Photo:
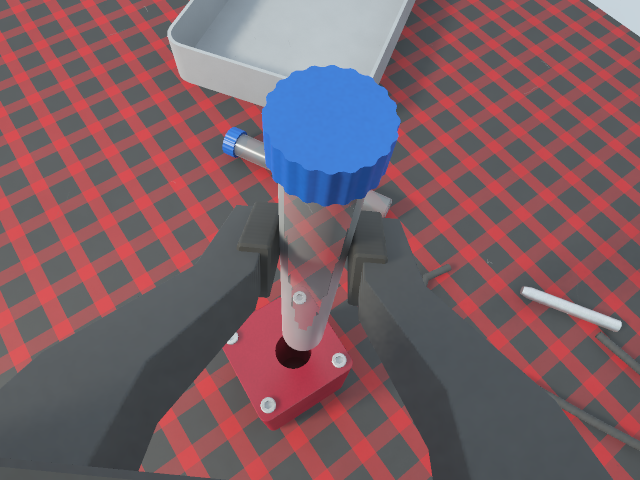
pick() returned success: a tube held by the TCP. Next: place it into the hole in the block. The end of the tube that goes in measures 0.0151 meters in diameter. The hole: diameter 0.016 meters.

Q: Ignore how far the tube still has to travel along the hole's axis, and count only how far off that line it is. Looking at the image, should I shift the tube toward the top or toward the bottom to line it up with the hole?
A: Shift it toward the top of the image.
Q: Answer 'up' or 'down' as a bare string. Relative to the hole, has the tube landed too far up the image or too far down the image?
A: down
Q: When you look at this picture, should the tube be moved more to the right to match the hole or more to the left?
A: left
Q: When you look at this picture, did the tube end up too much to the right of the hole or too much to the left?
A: right
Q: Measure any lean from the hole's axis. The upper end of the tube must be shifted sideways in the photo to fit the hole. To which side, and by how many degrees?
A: Left, 1.7°
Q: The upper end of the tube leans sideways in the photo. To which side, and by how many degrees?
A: Right, 1.7°
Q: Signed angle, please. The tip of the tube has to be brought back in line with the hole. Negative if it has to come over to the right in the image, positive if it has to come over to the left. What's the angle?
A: -1.7°
